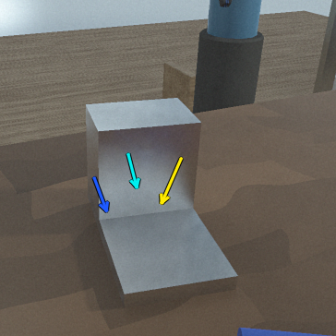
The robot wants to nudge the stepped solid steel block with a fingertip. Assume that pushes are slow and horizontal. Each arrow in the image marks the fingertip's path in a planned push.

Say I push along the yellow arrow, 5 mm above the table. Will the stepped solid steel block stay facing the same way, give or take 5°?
No.
